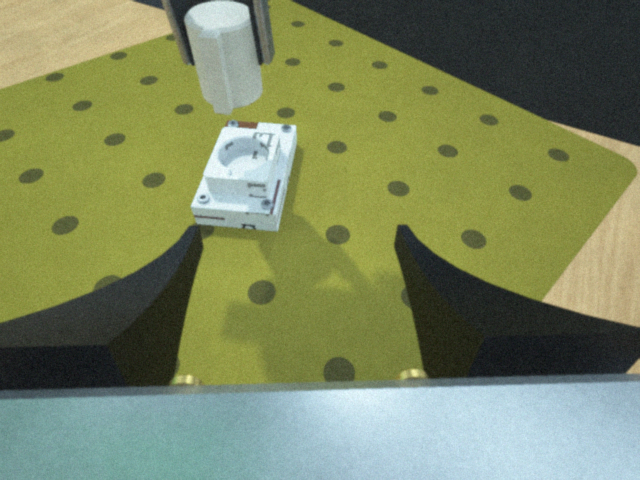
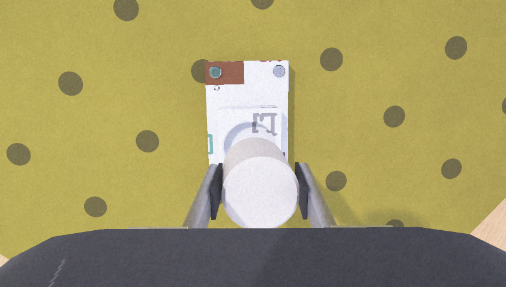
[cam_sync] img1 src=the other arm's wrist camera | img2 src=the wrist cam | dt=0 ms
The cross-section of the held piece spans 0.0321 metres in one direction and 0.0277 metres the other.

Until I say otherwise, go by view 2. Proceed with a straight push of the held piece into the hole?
Yes. It's lined up and straight, so slide it straight in.
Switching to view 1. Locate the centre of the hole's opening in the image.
(243, 152)
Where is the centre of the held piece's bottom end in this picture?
(233, 93)
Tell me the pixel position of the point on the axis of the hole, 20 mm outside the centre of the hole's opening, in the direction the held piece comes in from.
(238, 120)
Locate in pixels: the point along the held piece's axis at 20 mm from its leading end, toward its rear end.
(225, 49)
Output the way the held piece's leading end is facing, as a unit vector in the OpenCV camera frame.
[-0.03, 0.60, 0.80]
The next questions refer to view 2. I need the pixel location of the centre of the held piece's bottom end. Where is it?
(254, 167)
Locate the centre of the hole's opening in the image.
(249, 148)
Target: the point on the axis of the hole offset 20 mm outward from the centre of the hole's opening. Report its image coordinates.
(252, 158)
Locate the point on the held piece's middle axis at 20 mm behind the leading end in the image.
(258, 182)
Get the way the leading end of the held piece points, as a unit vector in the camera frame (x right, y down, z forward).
[-0.07, -0.23, 0.97]
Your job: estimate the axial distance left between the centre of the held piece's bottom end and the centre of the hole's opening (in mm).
35.0
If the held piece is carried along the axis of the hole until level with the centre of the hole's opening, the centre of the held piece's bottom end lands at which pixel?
(249, 148)
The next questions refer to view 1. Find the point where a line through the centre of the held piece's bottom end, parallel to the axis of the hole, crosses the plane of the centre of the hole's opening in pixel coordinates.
(243, 152)
